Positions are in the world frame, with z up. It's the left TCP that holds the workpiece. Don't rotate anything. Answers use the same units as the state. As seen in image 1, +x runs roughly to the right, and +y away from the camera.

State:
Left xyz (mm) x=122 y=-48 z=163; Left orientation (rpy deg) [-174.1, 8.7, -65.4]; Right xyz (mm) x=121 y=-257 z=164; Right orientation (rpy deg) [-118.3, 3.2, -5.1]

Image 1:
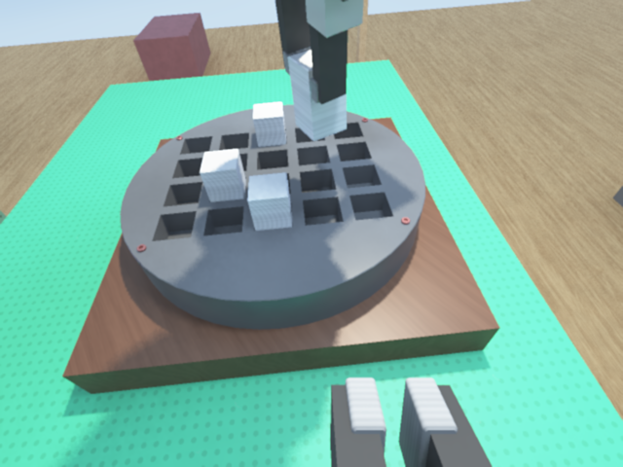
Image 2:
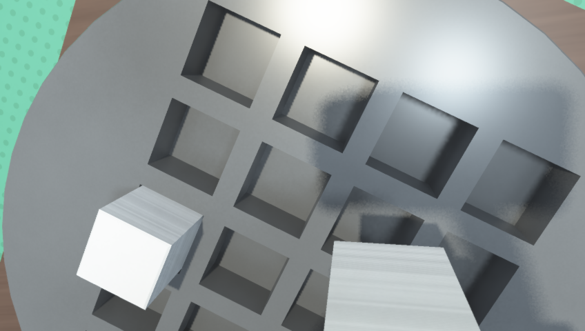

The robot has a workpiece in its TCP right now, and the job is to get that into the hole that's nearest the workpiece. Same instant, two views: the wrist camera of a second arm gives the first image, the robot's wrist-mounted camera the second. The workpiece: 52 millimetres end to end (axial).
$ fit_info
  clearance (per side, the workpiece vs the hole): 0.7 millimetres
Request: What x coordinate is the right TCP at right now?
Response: 121

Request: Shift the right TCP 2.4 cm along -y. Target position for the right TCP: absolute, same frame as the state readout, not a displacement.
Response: x=121 y=-281 z=164
